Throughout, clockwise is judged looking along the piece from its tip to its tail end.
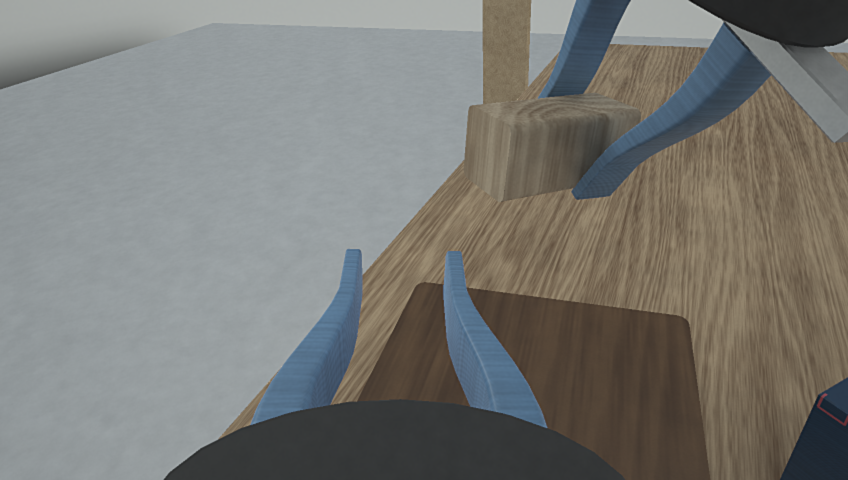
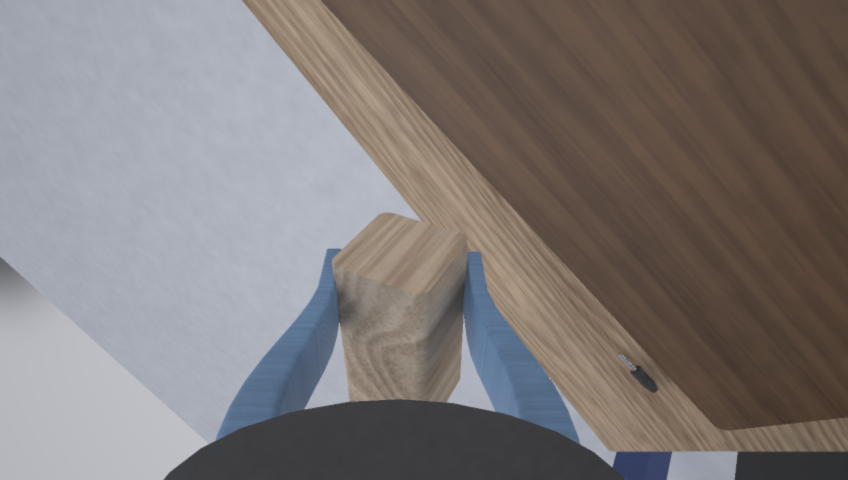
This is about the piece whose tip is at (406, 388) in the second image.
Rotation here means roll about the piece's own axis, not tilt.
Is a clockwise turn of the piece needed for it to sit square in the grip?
yes
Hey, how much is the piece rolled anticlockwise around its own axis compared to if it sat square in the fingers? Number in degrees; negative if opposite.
28.3
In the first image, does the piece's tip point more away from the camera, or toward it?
toward
